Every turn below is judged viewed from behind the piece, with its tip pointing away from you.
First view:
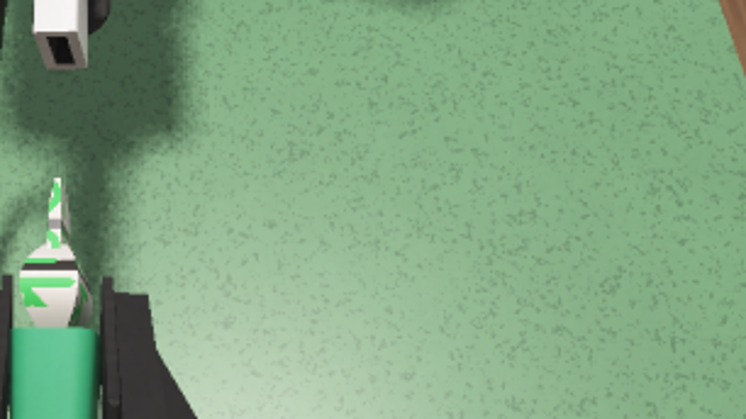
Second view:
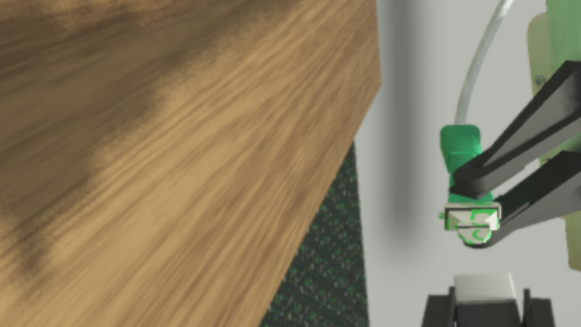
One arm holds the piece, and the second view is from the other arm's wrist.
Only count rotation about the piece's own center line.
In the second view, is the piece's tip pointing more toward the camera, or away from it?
toward
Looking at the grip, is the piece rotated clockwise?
no
